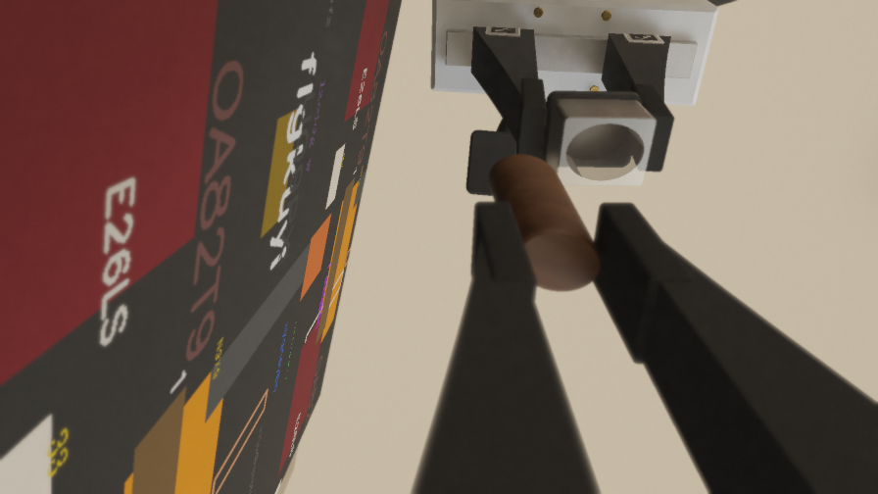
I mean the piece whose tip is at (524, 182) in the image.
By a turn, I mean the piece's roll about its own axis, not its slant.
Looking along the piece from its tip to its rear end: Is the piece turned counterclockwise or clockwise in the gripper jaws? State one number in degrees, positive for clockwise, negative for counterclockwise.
-30

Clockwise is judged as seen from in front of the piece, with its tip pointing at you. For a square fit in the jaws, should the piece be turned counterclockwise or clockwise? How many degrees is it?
Clockwise, 30 deg

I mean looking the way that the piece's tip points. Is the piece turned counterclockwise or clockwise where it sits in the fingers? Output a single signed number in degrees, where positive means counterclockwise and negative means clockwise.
-30

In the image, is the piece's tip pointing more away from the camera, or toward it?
Away
